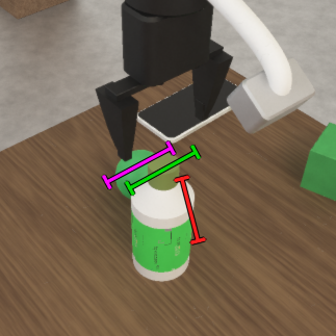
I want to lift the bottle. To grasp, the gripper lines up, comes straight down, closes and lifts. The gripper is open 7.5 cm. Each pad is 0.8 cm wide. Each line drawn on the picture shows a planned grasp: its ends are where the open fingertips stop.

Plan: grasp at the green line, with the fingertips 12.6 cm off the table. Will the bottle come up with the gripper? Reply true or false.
true
